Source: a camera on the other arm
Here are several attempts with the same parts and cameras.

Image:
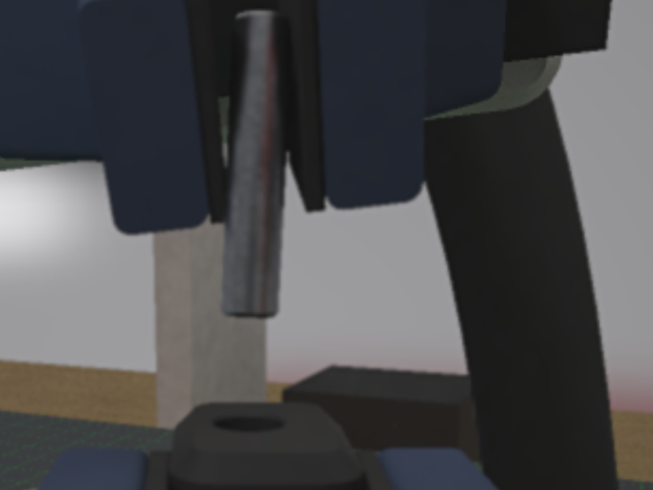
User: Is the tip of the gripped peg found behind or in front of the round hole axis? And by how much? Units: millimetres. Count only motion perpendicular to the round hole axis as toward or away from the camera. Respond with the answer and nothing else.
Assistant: Behind, 0.2 mm

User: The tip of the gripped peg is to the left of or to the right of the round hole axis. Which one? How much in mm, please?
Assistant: Left, 0.1 mm

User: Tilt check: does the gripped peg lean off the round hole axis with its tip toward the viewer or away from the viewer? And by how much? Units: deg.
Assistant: Toward, 5 degrees
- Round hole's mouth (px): [248, 422]
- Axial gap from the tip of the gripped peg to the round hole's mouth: 10.8 mm

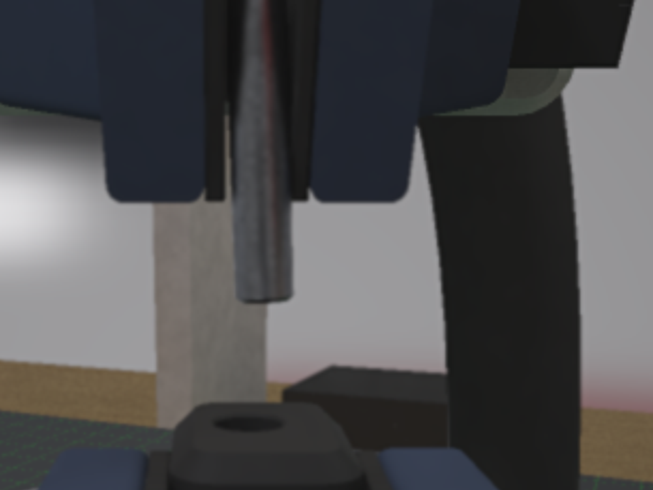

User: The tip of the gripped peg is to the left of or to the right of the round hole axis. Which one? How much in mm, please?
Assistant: Right, 1.4 mm

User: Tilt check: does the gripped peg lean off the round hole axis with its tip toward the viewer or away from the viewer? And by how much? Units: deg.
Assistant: Toward, 1 degree
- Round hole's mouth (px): [248, 422]
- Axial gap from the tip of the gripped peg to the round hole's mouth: 12.4 mm

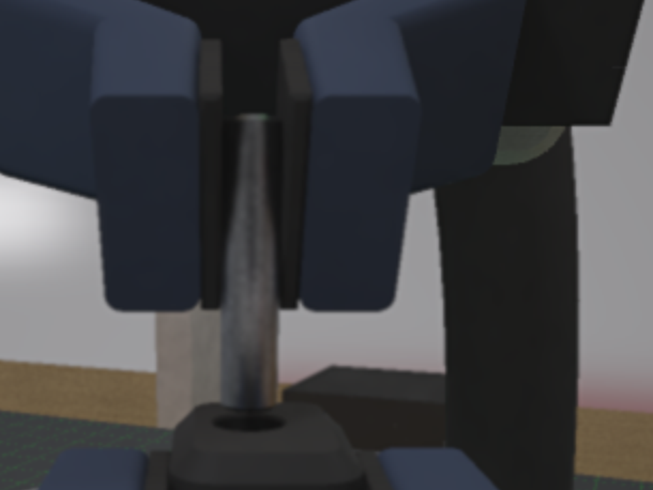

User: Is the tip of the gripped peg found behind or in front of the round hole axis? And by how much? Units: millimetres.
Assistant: 0.0 mm

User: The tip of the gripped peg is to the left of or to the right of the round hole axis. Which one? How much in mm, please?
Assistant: 0.0 mm

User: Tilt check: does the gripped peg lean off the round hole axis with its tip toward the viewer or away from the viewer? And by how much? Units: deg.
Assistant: 0 degrees
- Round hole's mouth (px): [248, 422]
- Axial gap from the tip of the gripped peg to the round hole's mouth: 1.6 mm

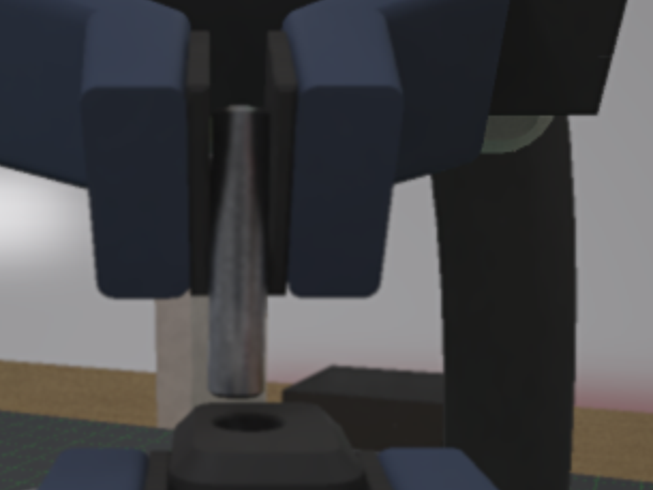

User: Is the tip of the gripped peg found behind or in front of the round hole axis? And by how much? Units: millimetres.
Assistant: Behind, 1.6 mm

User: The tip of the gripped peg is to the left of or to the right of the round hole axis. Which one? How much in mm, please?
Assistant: Left, 1.4 mm

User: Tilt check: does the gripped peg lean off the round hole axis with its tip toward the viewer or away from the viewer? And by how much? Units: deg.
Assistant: Toward, 2 degrees
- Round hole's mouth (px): [248, 422]
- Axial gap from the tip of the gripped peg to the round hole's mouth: 2.5 mm
